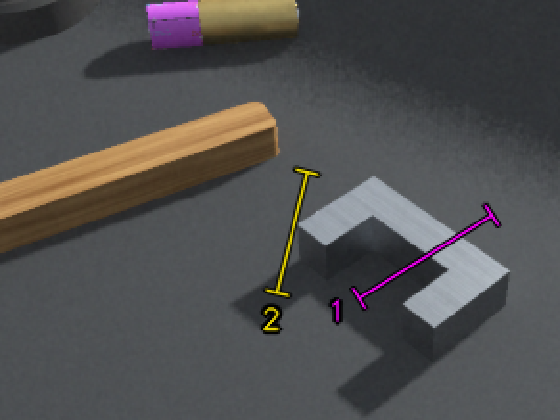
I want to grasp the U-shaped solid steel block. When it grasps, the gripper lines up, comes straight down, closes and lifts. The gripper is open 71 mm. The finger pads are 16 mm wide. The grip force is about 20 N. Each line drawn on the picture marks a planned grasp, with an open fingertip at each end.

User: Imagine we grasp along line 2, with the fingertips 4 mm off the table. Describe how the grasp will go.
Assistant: A finger catches its edge, and pushes it aside.
